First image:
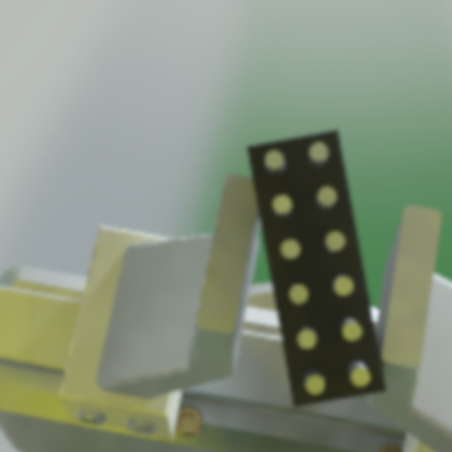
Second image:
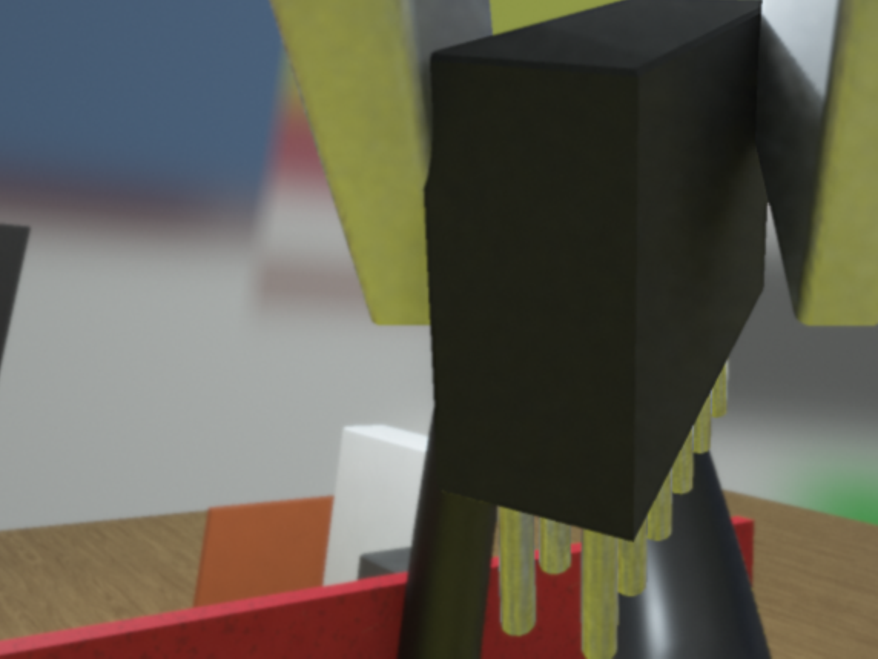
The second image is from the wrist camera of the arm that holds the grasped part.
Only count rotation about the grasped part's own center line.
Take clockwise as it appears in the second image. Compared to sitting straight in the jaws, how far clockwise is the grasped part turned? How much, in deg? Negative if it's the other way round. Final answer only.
+20
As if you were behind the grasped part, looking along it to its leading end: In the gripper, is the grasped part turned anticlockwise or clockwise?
Clockwise
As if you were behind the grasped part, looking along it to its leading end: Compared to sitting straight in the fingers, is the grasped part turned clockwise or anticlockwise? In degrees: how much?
20° clockwise
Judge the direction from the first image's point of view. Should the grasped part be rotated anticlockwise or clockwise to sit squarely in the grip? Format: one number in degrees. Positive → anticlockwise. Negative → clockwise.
-20
